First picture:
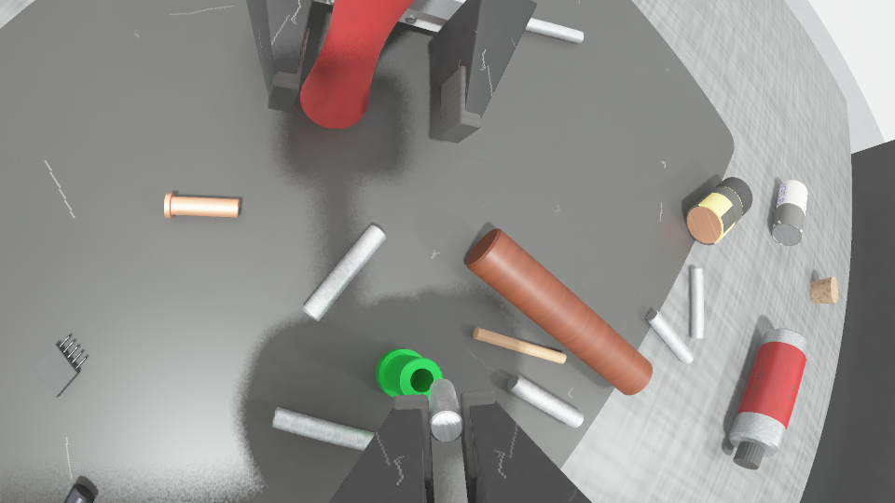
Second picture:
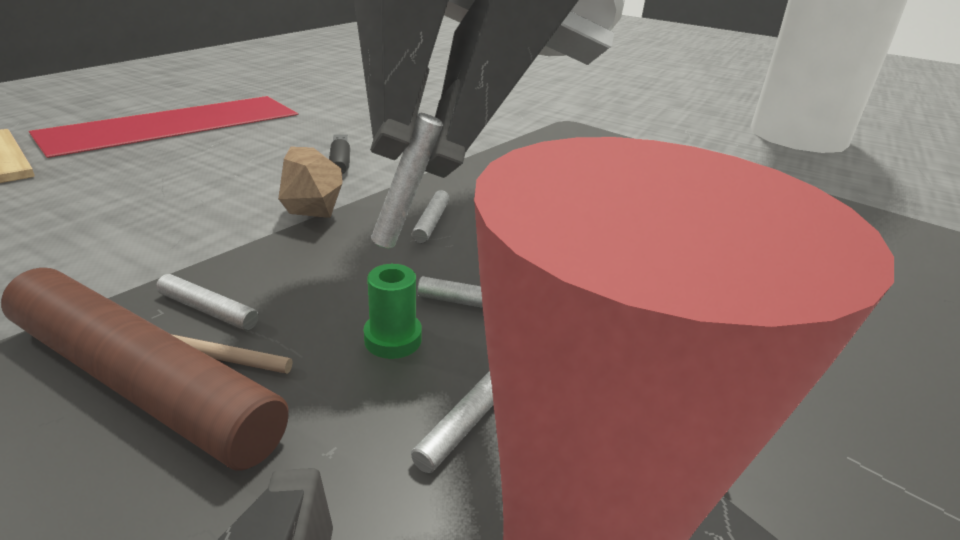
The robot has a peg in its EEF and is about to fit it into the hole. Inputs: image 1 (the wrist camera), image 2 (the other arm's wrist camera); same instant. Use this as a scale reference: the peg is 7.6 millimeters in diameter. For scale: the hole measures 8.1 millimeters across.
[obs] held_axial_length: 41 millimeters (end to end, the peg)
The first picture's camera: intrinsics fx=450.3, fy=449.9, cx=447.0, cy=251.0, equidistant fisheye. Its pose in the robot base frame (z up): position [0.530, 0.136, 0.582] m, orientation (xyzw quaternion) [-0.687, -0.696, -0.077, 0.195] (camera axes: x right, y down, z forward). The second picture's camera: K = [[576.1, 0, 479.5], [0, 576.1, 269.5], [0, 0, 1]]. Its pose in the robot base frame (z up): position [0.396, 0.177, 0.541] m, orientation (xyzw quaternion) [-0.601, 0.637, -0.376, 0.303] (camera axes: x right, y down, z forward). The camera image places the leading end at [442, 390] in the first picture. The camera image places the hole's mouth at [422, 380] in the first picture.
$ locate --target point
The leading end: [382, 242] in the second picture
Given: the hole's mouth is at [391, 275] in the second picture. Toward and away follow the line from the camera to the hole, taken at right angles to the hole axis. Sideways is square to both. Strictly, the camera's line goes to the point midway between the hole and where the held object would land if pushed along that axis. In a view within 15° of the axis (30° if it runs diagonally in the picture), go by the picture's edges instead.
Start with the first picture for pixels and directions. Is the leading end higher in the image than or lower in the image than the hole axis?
Lower

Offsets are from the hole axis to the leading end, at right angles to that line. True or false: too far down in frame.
True

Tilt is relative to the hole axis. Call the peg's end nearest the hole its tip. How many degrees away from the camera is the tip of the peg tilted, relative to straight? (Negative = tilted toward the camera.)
18°

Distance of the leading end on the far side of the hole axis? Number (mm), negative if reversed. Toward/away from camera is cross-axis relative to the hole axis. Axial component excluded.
3.2

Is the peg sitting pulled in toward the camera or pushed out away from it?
Pushed out away from the camera, 3.2 mm.
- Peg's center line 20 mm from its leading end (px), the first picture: [443, 405]
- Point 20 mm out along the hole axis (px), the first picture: [444, 387]
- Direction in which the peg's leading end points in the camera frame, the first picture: [-0.04, 0.10, 0.99]
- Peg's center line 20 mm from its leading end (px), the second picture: [405, 184]
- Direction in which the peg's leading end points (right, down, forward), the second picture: [-0.40, 0.82, 0.40]
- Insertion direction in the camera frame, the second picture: [-0.07, 0.84, 0.53]
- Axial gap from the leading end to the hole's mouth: 10.8 mm
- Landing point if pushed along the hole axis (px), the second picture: [383, 272]
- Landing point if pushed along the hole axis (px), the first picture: [429, 386]
